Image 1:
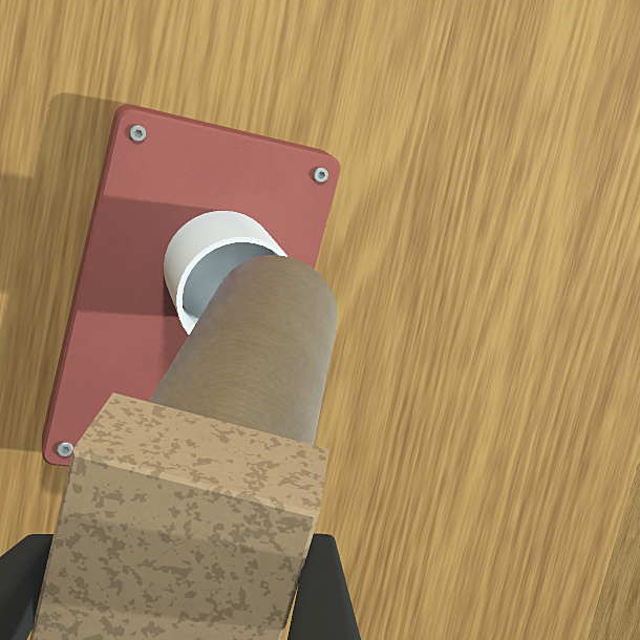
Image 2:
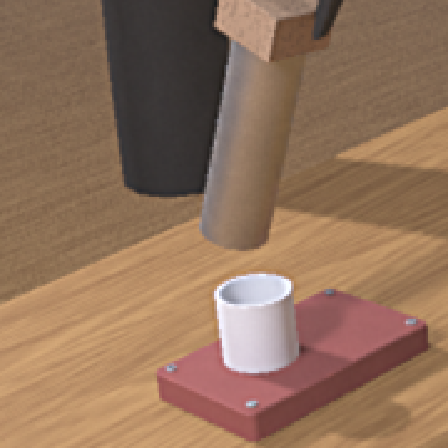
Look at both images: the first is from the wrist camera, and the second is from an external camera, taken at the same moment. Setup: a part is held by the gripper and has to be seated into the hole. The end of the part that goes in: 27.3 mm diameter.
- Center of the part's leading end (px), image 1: (274, 315)
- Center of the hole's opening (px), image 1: (240, 297)
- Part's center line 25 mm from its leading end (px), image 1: (258, 357)
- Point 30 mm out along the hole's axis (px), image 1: (265, 339)
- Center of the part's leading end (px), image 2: (234, 230)
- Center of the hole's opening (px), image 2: (253, 290)
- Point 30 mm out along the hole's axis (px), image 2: (244, 219)
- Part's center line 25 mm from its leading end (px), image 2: (244, 176)
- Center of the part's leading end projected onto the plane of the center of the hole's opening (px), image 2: (241, 293)
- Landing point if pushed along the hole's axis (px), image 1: (251, 280)

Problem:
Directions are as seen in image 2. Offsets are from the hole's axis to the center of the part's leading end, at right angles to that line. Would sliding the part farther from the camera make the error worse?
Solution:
No

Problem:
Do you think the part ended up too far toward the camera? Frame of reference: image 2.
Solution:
Yes

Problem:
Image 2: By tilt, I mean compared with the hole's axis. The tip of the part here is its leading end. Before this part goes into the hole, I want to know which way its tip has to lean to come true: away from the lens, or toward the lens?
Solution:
Toward the lens

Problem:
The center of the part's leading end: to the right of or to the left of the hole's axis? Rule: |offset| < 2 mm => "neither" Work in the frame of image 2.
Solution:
Left

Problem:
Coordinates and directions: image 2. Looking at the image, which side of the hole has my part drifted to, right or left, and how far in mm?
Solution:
Left, 4.7 mm

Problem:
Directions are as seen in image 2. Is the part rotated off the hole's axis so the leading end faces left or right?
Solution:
Left

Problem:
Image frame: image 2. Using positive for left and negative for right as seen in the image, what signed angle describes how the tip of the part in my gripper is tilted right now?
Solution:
15°

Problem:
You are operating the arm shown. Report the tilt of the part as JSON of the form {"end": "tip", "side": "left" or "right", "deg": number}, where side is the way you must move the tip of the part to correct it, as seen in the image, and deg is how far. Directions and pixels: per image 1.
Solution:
{"end": "tip", "side": "left", "deg": 19}

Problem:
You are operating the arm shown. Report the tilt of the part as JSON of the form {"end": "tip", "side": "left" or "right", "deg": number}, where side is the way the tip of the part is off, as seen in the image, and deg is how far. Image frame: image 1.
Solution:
{"end": "tip", "side": "right", "deg": 19}

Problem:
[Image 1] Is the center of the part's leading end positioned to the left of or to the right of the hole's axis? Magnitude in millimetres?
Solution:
Right, 3.0 mm

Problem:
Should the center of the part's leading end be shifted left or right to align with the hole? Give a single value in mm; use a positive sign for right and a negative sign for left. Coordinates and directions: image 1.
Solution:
-3.0
